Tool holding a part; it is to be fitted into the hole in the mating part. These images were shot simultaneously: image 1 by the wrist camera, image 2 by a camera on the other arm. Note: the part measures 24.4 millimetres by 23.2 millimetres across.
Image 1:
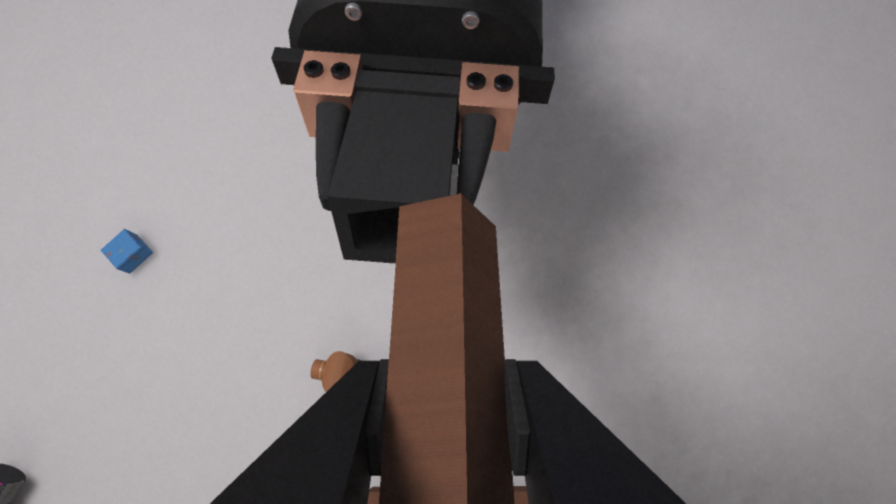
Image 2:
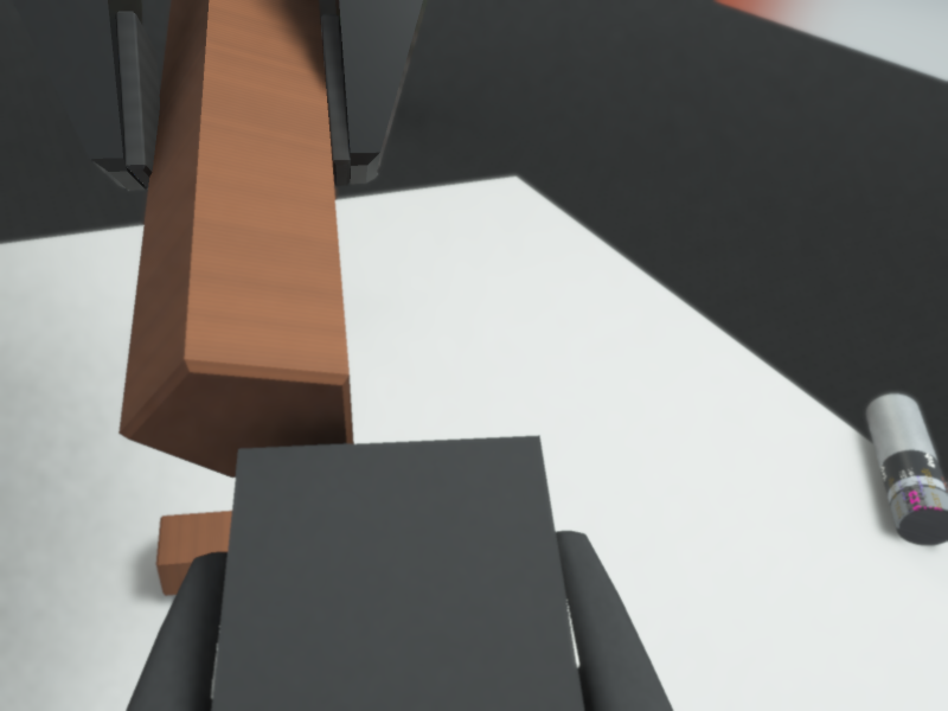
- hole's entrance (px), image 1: (390, 235)
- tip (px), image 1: (444, 223)
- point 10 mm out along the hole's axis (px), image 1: (385, 266)
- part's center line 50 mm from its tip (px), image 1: (442, 431)
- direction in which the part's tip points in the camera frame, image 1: [0.00, -0.83, 0.56]
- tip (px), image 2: (251, 428)
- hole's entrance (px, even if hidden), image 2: (394, 498)
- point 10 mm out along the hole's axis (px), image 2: (392, 422)
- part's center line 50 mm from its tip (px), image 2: (253, 117)
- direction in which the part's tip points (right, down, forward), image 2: [0.16, 0.82, -0.54]
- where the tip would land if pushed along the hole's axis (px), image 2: (248, 460)
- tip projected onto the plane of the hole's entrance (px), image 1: (445, 212)
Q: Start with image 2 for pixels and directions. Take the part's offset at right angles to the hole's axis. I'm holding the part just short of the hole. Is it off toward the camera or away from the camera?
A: It's off toward the camera.
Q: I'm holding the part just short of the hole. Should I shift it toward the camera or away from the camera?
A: I should shift it away from the camera.
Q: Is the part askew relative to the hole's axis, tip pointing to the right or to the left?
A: right
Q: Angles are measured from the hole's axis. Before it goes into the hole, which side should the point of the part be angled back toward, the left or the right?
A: It should be angled back toward the left.
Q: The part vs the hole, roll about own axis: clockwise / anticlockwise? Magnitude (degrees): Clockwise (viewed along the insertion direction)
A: anticlockwise, 2 degrees
